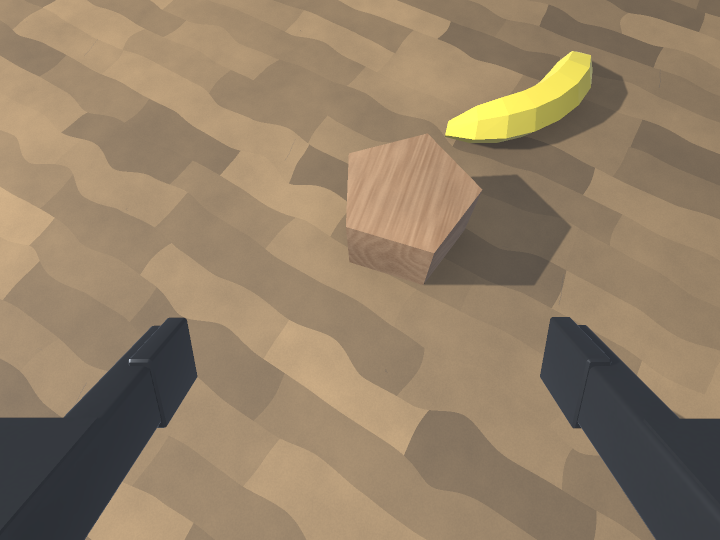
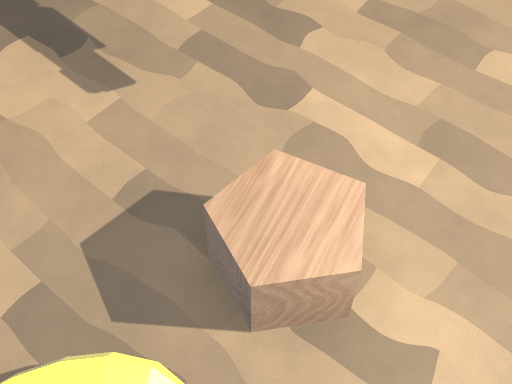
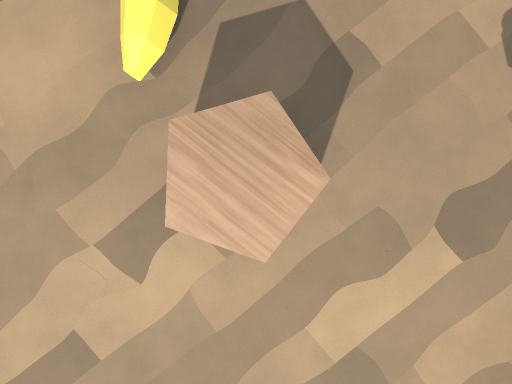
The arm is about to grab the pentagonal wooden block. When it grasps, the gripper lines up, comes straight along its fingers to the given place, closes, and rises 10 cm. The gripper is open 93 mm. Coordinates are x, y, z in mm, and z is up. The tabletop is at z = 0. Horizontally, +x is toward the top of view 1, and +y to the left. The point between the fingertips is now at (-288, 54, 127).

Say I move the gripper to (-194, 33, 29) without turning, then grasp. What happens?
It's held firmly, and lifts cleanly.

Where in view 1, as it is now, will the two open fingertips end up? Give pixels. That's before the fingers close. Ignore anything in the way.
(320, 222) and (484, 221)

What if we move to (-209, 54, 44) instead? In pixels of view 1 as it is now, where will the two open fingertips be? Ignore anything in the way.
(277, 234) and (455, 233)
